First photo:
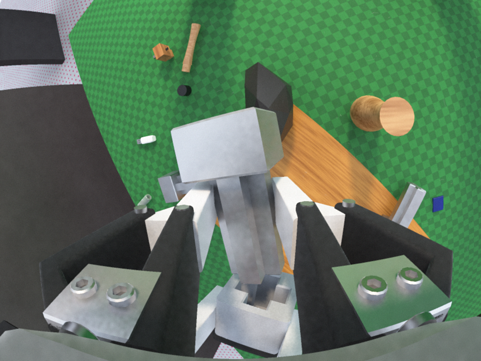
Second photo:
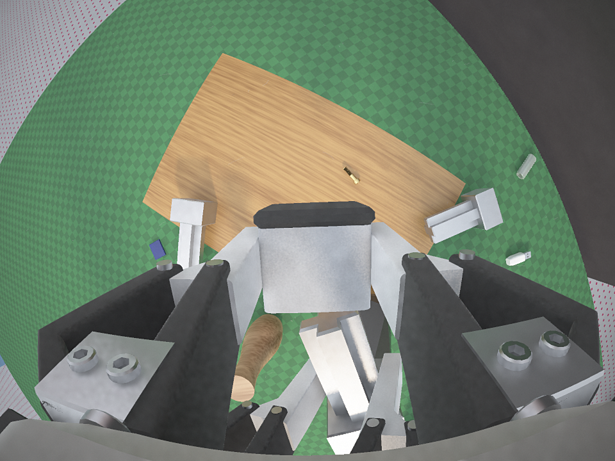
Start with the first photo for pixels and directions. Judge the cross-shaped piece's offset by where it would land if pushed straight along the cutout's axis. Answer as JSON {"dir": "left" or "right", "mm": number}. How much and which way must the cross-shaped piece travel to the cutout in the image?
{"dir": "right", "mm": 4.3}

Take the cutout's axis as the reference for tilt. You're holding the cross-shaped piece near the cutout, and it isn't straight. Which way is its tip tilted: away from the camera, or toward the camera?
toward

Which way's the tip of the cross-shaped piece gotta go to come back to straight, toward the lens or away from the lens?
Away

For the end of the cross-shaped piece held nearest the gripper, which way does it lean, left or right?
left

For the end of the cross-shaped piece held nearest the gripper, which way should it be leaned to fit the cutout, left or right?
right

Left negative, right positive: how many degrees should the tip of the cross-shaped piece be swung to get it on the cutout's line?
-17.6°

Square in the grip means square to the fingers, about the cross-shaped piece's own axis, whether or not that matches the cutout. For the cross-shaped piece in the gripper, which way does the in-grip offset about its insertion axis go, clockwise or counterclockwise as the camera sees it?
clockwise

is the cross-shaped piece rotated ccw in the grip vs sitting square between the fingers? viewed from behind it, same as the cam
no

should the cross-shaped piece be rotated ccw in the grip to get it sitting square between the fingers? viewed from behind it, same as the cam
yes
